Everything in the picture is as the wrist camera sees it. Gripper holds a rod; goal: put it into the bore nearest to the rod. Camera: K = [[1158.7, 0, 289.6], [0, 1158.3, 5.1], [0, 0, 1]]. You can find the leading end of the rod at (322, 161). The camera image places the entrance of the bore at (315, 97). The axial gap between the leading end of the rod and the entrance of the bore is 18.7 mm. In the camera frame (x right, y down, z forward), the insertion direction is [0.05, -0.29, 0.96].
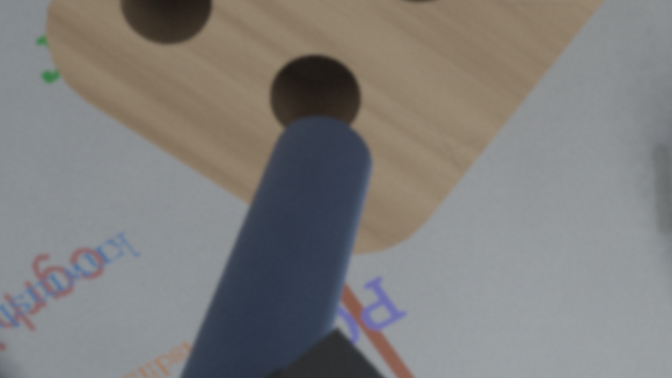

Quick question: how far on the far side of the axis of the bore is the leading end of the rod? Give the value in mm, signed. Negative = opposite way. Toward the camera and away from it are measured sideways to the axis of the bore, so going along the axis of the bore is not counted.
-1.2
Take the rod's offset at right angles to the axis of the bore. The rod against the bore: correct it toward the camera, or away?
away
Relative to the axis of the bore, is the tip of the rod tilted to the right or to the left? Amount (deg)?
right, 7 deg
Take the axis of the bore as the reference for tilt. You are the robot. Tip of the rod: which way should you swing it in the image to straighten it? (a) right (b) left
b
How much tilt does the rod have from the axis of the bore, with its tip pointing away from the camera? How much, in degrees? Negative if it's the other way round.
-7
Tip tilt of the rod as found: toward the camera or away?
As found, the tip is tilted 7° toward the camera.
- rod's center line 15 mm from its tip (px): (291, 257)
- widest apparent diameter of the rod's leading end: 101 px
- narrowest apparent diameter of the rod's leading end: 85 px
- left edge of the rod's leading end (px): (273, 153)
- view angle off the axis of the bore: 21 deg
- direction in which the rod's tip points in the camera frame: [0.19, -0.39, 0.90]
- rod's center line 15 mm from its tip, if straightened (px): (317, 240)
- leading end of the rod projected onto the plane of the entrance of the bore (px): (327, 88)
